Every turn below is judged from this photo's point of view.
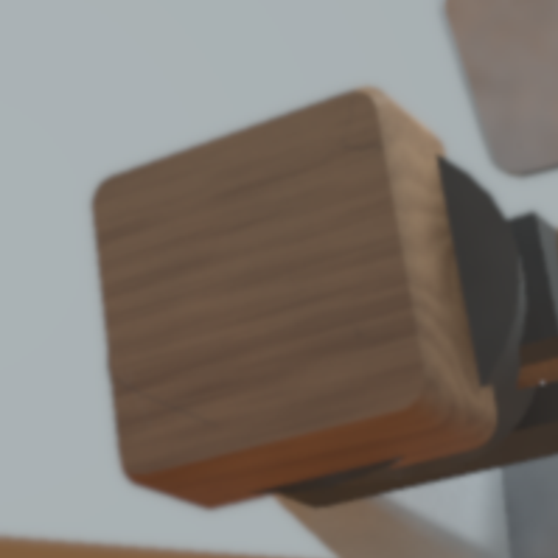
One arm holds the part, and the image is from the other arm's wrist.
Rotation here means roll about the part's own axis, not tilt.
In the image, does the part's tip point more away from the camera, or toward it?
Toward
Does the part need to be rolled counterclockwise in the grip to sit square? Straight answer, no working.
No
